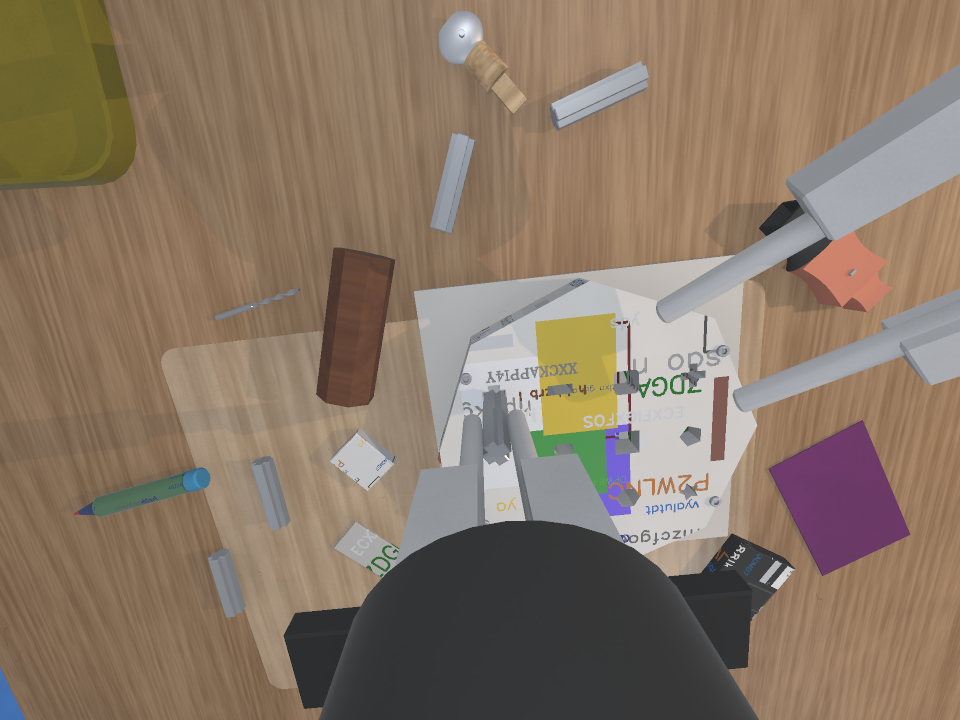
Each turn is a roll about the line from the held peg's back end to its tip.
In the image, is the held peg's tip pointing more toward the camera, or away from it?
away

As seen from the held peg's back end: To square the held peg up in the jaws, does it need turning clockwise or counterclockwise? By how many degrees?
clockwise, 31°

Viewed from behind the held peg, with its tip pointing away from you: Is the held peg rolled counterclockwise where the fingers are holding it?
yes

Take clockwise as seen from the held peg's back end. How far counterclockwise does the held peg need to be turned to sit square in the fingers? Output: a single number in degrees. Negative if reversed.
-31

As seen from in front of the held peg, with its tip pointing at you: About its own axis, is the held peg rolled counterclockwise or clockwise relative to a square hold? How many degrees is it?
clockwise, 31°
